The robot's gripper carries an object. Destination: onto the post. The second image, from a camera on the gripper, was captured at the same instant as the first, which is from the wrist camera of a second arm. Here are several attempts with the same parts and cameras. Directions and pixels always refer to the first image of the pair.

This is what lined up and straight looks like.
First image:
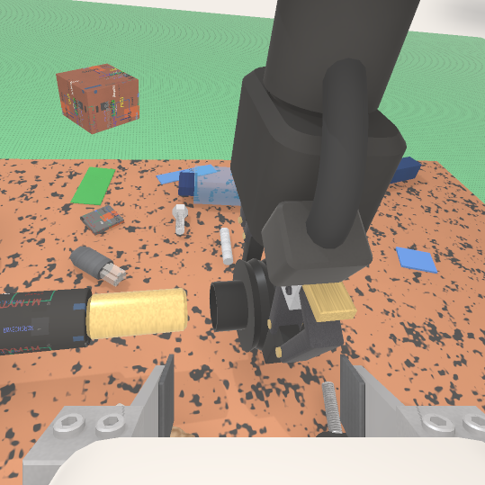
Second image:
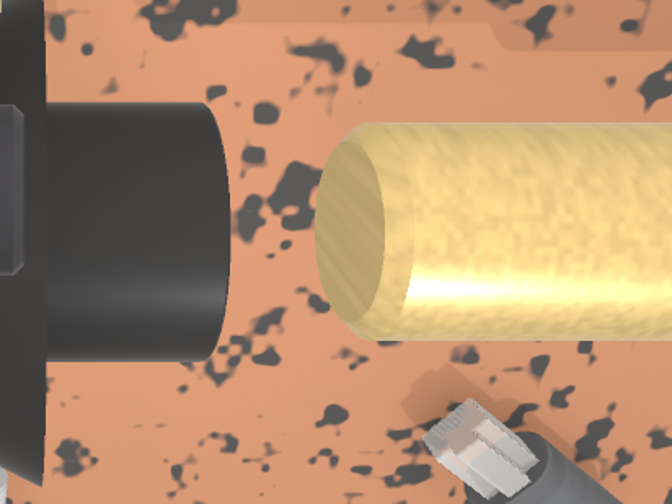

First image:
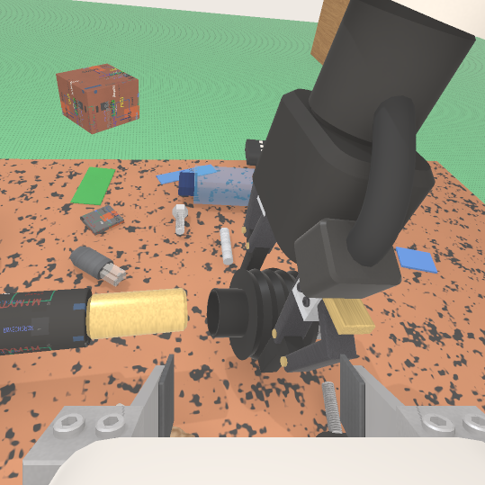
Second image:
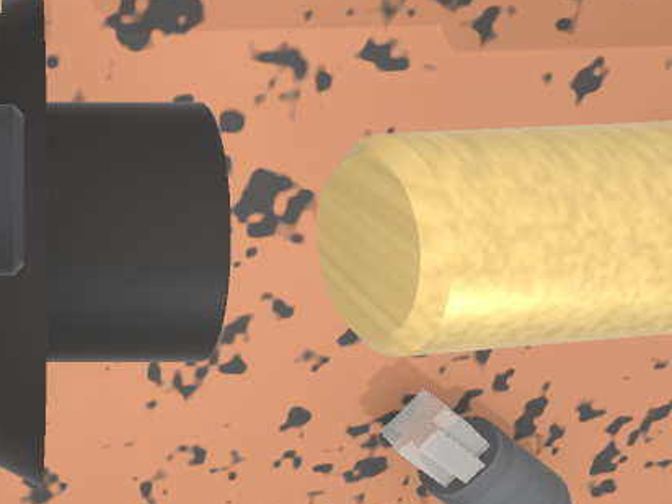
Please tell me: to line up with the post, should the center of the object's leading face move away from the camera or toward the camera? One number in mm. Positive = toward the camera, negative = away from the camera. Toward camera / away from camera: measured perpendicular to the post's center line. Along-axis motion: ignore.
4
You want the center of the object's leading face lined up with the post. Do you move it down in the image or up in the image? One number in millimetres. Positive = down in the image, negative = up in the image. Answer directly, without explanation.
-3
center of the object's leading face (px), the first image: [212, 312]
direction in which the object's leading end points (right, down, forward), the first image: [-0.95, -0.10, -0.31]
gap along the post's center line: 17 mm

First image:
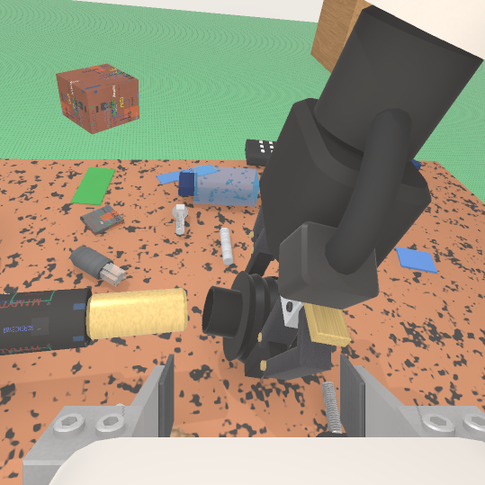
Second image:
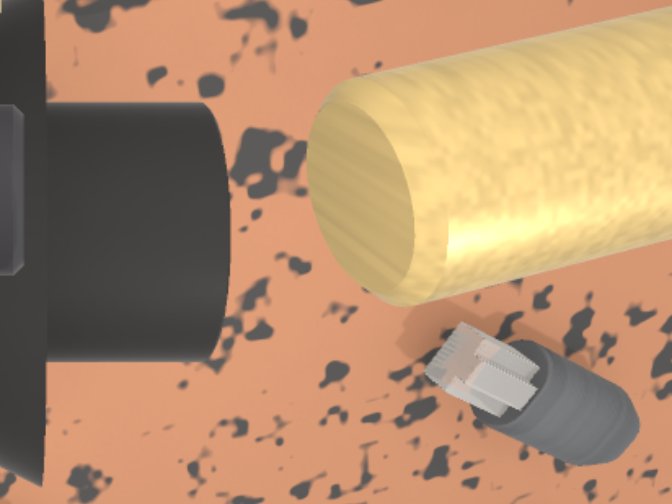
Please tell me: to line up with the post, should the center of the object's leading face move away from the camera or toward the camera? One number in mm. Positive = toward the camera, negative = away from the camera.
8
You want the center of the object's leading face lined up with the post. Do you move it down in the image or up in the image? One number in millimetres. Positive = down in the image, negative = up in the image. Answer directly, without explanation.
-1
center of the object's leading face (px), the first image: [207, 309]
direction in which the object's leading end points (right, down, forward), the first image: [-0.95, -0.24, -0.19]
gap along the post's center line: 14 mm
